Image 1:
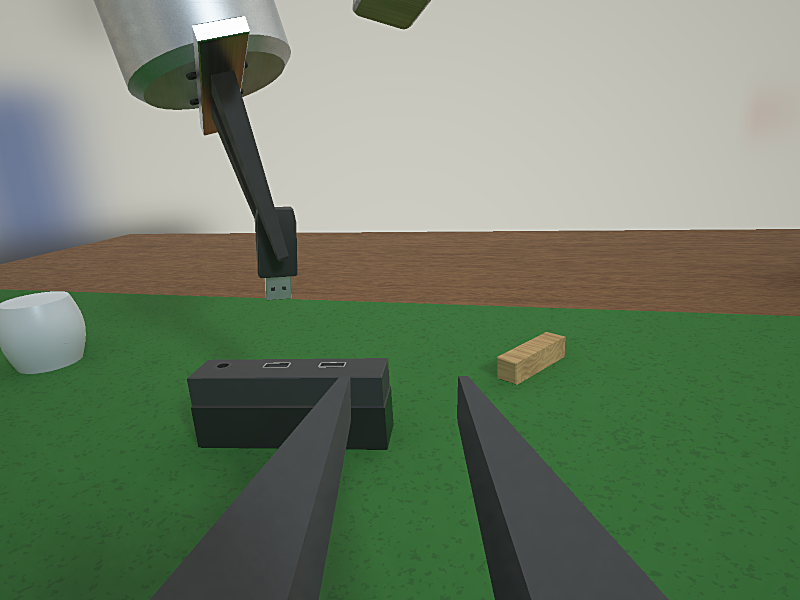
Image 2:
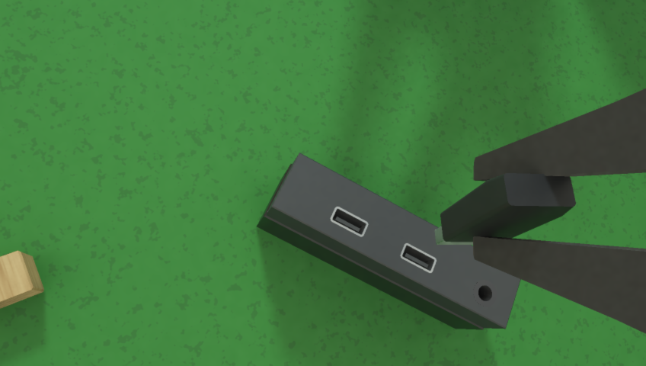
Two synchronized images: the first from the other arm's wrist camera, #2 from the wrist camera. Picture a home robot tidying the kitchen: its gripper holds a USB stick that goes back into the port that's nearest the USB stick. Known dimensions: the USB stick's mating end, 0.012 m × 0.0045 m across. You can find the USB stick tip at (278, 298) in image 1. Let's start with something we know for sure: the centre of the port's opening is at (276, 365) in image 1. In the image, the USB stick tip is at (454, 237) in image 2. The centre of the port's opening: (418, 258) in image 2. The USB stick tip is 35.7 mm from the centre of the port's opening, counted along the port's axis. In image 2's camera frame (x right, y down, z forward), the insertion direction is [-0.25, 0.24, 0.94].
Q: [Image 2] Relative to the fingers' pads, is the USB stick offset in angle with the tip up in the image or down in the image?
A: Down

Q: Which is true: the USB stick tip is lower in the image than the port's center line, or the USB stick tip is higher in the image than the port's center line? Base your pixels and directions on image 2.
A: Higher

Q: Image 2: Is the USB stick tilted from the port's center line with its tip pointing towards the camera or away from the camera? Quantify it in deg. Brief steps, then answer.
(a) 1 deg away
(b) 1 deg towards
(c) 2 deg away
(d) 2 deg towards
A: If it were straight, the USB stick would be seen about 30° from end-on
It's seen about 28° from end-on
Its tail end leans 30 - 28 = 2° towards the camera, so its tip points away from the camera
So: c

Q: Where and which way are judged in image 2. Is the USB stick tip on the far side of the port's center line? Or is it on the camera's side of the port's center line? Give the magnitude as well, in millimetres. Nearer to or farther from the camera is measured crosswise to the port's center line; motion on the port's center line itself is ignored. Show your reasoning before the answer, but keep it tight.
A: Image 2: tip at (454, 237), port at (418, 258)
Image 1: tip at (278, 298), port at (276, 365)
Let g be the gap along the axis, d the offset away from image 2's camera, and s the offset downward in image 2
s ≈ -3.2 mm
In image 2 it looks 11.8 mm out along the axis: 0.44 g + 0.9 d + 0.02 s = 11.8
In image 1 it looks 32.4 mm out along the axis: 0.92 g - 0.13 d + 0.36 s = 32.4
Solving: g = 35.9 mm, d = -4.3 mm
So: 4.3 mm to the camera's side

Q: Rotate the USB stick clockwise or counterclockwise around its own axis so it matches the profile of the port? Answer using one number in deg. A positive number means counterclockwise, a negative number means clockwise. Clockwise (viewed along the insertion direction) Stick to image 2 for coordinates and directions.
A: -26

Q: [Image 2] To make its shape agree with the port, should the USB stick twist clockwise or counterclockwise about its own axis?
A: Clockwise

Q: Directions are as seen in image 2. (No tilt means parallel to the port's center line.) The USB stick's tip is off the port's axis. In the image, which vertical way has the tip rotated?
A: Down

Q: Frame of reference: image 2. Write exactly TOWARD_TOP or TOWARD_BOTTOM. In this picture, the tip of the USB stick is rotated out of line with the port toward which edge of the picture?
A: TOWARD_BOTTOM

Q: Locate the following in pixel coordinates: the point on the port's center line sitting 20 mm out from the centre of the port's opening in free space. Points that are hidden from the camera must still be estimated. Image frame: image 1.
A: (272, 328)

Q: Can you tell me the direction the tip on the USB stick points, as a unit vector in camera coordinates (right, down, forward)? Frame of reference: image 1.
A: [-0.04, 0.94, 0.33]

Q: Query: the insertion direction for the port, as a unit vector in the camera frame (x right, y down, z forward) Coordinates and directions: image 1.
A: [0.06, 0.96, 0.29]

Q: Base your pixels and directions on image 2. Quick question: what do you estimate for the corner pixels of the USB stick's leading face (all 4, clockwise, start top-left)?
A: (434, 230), (471, 230), (473, 244), (435, 244)

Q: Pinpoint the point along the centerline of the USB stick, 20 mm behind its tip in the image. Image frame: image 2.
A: (486, 219)

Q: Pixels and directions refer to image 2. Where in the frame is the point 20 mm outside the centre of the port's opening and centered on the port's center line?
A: (444, 251)

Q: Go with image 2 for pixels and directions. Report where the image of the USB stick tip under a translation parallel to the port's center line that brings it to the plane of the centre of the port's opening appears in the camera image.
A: (405, 252)

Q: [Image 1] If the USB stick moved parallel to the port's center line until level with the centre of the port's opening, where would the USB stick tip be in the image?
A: (287, 364)
